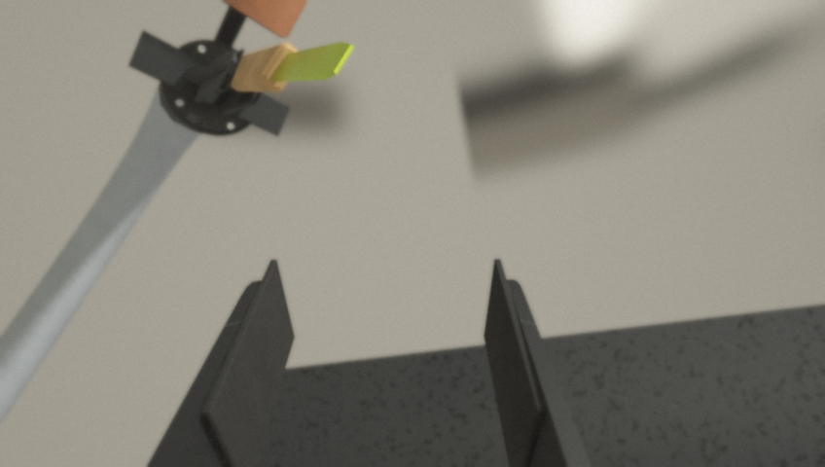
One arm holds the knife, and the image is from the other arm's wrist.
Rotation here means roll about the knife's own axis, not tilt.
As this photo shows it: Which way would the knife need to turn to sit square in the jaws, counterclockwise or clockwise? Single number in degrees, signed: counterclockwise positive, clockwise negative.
9

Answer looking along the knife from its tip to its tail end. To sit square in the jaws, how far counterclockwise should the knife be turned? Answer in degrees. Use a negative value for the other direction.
9

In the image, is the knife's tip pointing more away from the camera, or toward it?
toward
